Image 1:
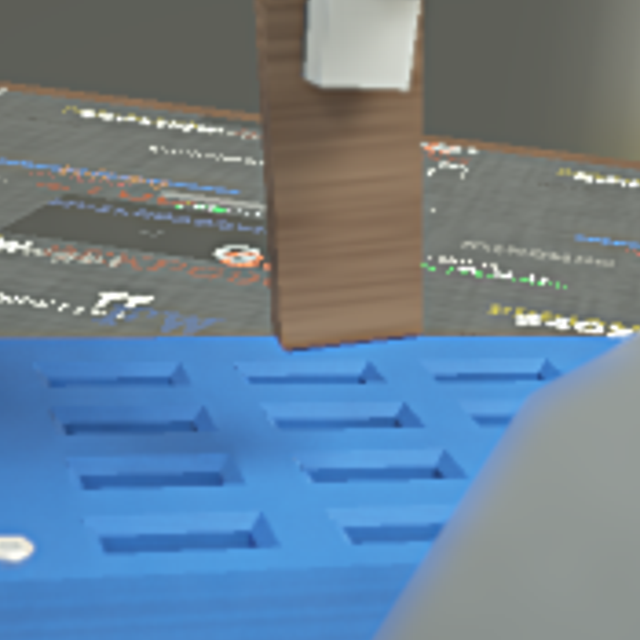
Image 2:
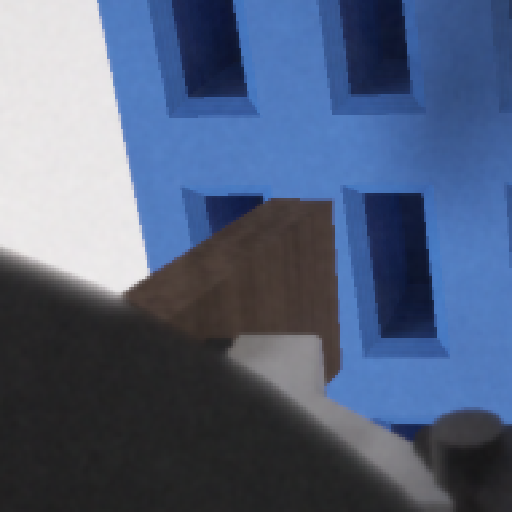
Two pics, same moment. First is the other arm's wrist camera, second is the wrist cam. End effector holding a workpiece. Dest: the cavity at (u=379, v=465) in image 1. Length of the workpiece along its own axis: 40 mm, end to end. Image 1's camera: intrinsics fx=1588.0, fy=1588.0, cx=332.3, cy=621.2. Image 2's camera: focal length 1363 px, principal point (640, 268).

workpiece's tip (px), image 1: (347, 338)
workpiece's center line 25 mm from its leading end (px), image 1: (341, 129)
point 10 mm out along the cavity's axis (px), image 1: (386, 391)
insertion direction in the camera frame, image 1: [-0.08, 0.88, 0.46]
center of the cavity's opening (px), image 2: (397, 273)
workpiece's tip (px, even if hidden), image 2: (309, 282)
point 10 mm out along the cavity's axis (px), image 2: (375, 310)
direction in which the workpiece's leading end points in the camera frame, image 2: [0.11, -0.28, 0.95]
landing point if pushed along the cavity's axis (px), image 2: (357, 215)
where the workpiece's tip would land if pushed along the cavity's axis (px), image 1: (335, 478)

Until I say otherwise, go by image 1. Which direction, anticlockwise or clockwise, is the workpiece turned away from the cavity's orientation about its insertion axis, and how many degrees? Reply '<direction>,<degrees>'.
clockwise,2

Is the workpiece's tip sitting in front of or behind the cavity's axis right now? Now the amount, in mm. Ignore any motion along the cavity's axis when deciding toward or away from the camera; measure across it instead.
in front, 5.8 mm

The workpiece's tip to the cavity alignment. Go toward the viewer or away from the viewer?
away

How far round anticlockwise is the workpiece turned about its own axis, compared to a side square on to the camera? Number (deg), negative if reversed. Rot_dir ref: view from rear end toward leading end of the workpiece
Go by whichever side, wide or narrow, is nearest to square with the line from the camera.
13

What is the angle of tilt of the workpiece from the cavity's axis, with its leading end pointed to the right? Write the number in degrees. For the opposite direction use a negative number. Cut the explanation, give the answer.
6

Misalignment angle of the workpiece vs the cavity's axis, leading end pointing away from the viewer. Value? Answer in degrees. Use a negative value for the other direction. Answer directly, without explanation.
4

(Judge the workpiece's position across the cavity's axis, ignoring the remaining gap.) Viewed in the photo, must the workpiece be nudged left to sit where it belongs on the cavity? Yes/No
No
